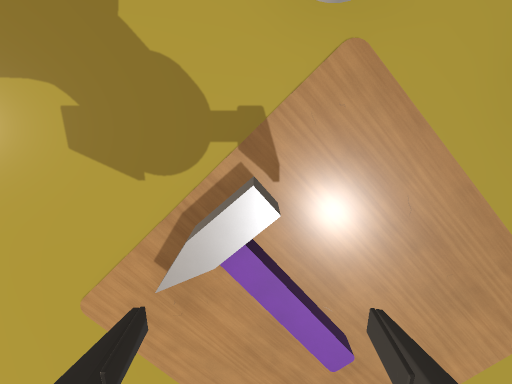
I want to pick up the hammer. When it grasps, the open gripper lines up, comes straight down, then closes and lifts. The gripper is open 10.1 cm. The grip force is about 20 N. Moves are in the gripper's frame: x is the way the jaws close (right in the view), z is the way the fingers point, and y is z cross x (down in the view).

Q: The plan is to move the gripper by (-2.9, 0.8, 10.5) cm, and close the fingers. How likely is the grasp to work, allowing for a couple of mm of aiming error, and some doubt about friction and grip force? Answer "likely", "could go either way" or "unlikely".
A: could go either way

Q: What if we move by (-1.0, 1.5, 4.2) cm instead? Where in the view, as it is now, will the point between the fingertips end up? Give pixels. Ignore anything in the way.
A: (241, 287)

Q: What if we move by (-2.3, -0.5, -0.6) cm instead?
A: (203, 319)

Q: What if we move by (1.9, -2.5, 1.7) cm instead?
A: (295, 252)

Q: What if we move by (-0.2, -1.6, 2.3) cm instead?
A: (253, 260)
